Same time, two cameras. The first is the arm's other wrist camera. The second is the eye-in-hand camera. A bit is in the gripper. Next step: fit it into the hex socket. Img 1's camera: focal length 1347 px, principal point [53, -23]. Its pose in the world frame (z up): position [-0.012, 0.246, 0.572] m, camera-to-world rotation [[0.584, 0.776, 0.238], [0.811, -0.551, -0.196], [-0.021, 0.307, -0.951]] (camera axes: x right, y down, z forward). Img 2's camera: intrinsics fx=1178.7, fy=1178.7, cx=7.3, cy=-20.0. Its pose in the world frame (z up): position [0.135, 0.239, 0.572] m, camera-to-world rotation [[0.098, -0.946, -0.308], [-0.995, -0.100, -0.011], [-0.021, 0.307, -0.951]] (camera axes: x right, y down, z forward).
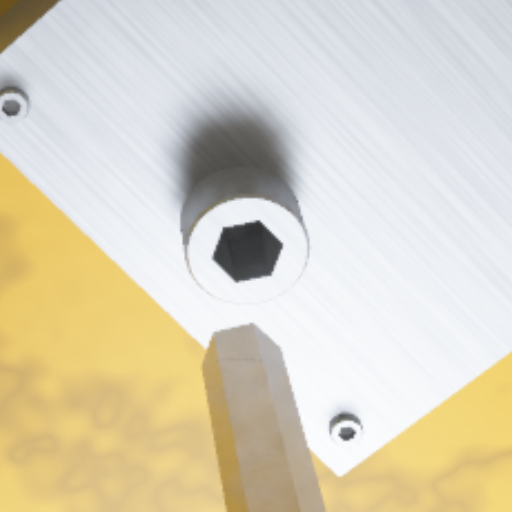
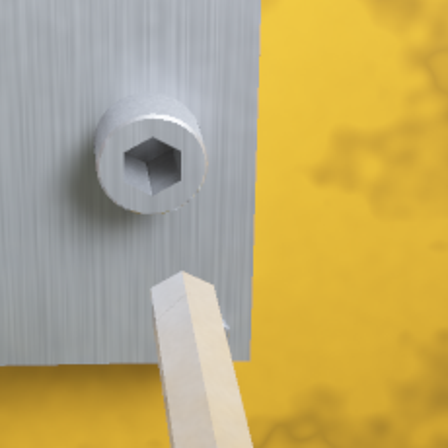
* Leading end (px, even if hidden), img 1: [240, 354]
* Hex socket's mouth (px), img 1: [247, 251]
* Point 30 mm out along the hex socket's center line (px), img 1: [283, 406]
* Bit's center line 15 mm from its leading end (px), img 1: [261, 449]
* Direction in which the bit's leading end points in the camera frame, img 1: [0.00, -0.31, 0.95]
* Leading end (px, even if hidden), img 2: [182, 300]
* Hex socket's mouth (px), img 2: [152, 166]
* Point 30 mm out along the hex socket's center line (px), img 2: [178, 292]
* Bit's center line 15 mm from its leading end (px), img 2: [197, 381]
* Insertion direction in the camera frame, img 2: [0.02, -0.31, 0.95]
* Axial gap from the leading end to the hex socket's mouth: 24.9 mm
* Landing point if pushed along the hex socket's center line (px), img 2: [160, 195]
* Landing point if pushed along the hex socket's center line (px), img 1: [216, 233]
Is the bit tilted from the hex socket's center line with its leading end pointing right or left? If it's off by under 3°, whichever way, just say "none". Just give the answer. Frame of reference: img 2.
none
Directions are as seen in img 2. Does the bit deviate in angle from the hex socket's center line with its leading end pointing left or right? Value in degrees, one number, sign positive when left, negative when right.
-0.6
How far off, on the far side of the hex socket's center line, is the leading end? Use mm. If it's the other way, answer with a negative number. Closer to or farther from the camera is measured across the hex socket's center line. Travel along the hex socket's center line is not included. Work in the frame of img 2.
4.4
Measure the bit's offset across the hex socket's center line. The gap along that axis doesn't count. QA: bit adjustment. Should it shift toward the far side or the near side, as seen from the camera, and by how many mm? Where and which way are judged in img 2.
Near side, 4.4 mm
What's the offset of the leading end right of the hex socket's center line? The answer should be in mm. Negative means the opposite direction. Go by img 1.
-3.1
